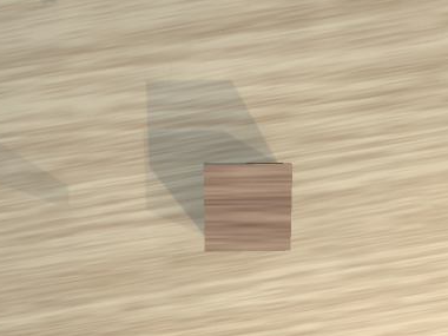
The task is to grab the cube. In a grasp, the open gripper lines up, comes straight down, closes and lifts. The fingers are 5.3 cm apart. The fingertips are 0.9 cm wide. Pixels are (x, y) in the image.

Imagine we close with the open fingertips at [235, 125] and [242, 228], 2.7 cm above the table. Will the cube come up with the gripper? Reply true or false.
false
